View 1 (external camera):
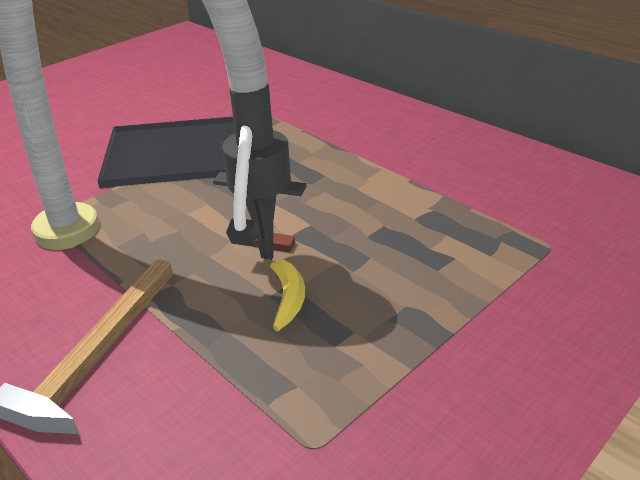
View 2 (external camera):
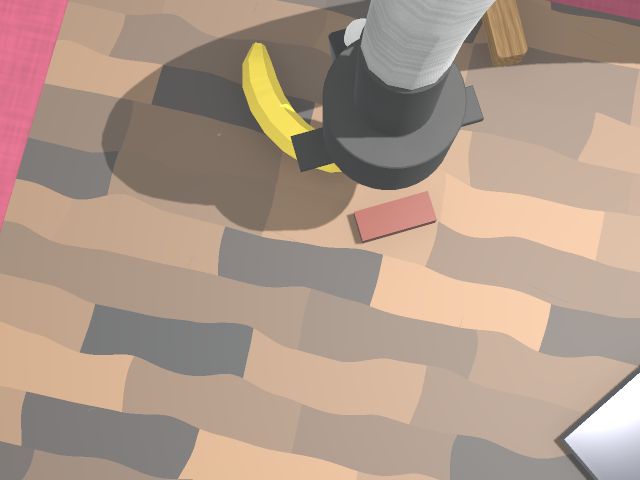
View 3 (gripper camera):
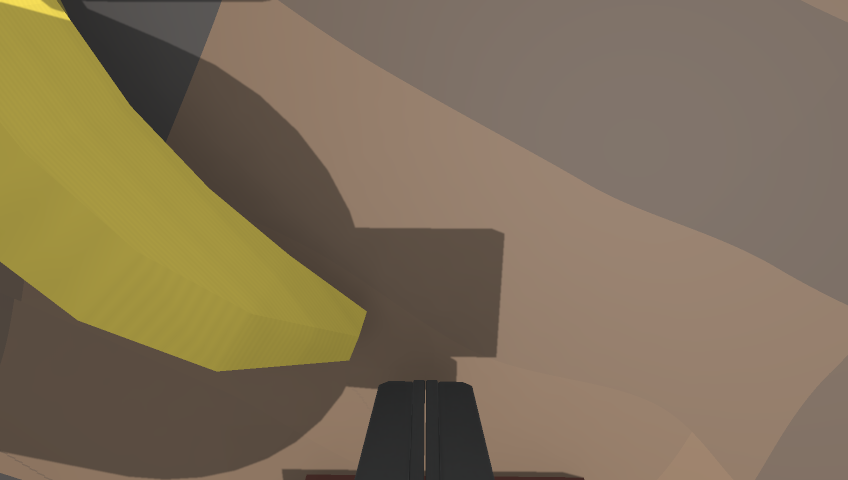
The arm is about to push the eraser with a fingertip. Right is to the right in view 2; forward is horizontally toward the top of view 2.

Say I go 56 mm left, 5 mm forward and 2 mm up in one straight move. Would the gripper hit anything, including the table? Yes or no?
Yes
